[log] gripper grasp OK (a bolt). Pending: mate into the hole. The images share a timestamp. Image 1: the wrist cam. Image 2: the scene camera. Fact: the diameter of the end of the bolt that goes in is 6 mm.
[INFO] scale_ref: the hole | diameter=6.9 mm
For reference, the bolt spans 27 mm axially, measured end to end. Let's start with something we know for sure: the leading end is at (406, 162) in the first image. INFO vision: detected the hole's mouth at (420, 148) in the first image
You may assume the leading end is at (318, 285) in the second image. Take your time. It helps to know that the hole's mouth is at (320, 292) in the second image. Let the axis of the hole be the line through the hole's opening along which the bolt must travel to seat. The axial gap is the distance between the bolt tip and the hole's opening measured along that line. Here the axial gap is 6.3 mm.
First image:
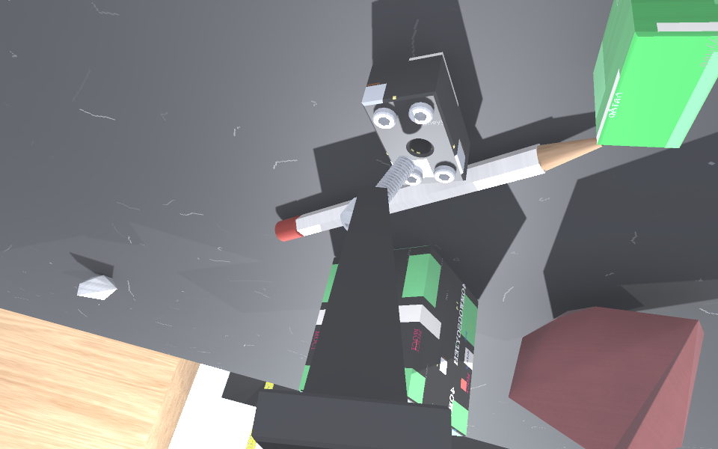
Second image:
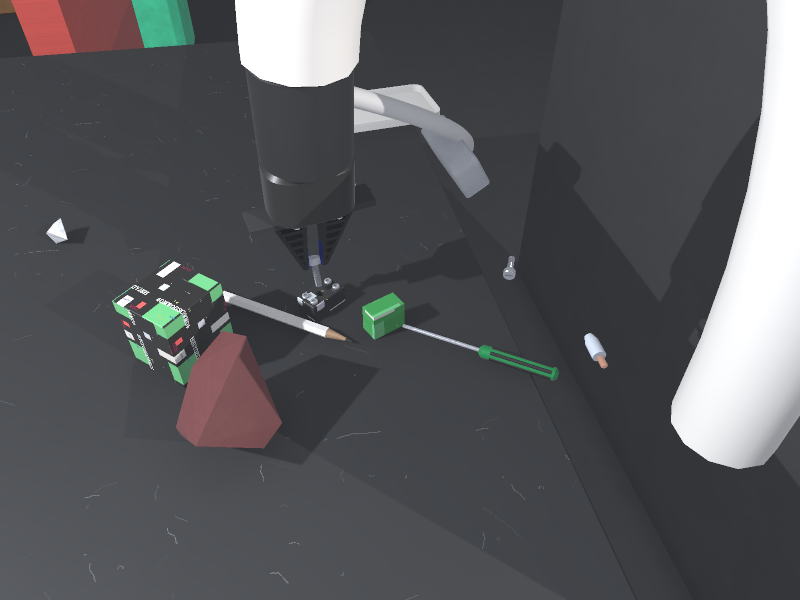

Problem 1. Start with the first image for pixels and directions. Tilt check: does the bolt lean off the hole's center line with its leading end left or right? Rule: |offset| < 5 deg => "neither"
Right
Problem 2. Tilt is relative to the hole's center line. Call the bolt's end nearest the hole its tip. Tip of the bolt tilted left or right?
Right
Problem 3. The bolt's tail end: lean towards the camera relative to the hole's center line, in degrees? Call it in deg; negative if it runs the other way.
0
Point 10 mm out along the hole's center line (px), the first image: (415, 174)
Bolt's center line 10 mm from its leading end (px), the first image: (389, 185)
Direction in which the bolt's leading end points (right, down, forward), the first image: [0.54, -0.71, 0.46]
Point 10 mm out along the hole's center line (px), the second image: (319, 284)
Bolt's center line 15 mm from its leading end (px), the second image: (315, 269)
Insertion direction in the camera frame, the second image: [0.00, 0.74, 0.67]
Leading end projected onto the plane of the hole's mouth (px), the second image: (319, 290)
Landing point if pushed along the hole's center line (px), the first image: (410, 146)
